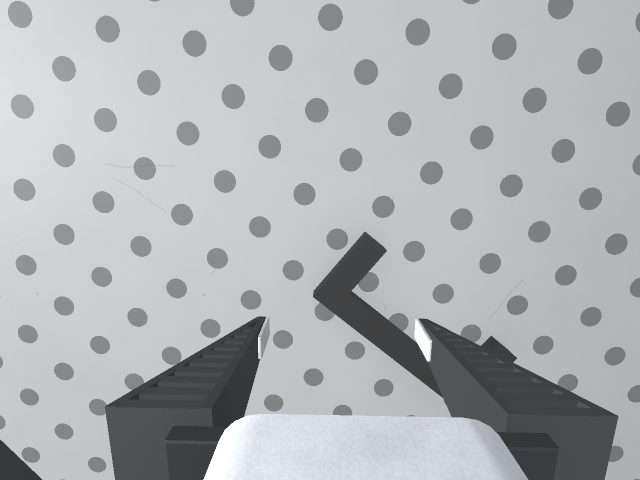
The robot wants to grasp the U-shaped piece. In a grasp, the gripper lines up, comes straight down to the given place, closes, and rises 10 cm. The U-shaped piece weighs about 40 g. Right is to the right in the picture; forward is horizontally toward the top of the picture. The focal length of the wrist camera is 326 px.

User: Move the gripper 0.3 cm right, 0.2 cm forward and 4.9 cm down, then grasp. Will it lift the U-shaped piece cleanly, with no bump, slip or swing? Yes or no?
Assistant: Yes

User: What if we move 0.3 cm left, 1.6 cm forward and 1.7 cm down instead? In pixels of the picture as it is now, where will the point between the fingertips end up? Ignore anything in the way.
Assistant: (335, 287)
